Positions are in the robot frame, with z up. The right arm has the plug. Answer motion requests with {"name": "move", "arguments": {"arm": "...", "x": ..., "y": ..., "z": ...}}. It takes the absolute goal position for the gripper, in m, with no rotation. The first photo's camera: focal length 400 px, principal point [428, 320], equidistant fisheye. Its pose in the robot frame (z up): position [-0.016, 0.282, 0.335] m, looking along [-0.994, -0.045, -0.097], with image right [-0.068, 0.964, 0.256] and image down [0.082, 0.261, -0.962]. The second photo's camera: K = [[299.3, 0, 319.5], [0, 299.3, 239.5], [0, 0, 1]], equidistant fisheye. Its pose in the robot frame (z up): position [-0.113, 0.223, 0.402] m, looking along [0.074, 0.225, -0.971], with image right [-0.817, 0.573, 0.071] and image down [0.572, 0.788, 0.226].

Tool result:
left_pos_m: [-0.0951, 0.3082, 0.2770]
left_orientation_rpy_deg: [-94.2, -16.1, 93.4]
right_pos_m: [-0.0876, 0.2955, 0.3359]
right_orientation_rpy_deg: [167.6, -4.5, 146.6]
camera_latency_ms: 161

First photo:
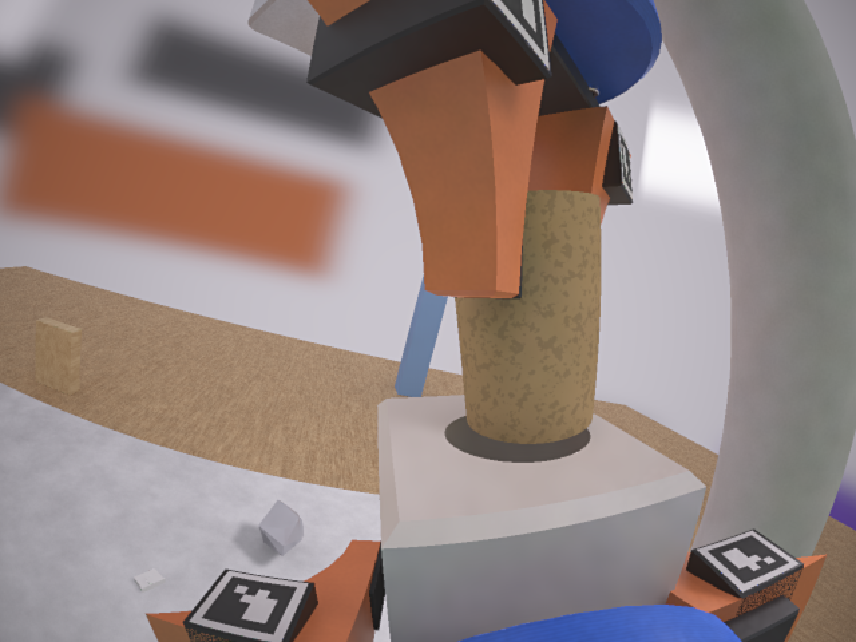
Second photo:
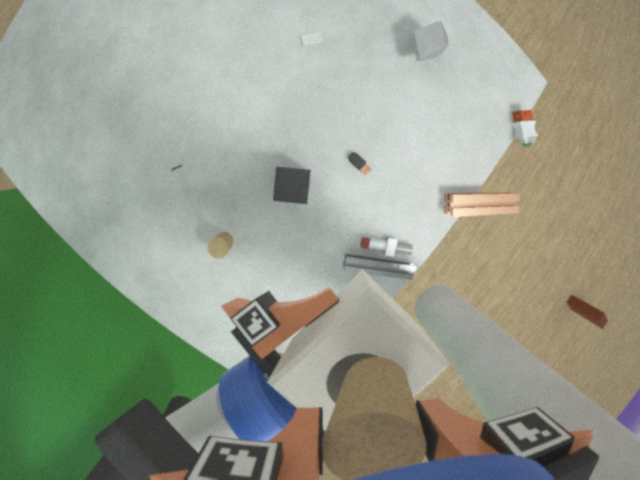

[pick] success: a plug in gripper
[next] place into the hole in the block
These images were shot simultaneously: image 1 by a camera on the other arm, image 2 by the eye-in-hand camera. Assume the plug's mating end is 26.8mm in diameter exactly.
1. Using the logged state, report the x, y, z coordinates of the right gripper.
[-0.0876, 0.2955, 0.3359]
